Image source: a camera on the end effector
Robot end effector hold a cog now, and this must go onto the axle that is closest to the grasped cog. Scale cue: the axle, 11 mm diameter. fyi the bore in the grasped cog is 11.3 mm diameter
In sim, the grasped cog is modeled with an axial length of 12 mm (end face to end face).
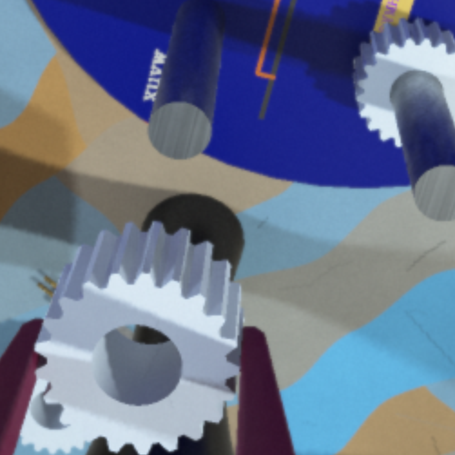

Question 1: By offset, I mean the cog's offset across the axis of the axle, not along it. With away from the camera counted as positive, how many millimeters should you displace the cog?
-3.6 mm

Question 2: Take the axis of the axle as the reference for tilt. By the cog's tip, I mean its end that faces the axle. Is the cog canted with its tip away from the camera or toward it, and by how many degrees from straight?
Tip away from the camera, 2°
